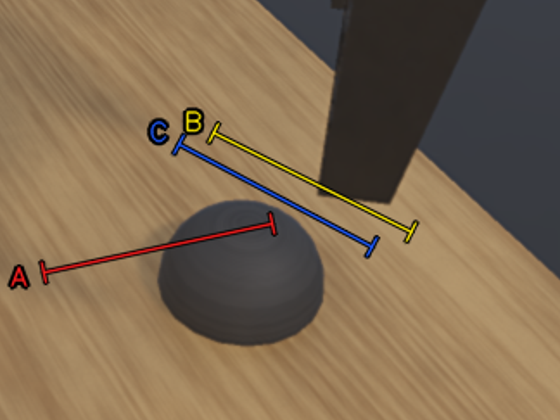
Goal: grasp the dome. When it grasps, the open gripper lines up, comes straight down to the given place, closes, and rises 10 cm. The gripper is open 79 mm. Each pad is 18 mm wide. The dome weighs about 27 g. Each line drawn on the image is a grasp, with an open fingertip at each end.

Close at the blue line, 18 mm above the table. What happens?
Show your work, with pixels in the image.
Open fingertips: [179, 144] and [372, 246]
Way in: clear.
The fingers overlap it by 4 mm from their tips.
They only catch its edge, so the first finger pushes it aside.
Answer: A finger catches its edge, and pushes it aside.
